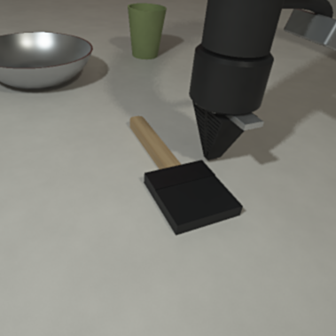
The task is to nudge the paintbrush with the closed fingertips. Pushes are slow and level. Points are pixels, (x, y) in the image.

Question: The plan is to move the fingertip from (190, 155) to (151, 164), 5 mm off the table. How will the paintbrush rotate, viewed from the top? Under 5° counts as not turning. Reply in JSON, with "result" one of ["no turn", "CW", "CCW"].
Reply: {"result": "CCW"}
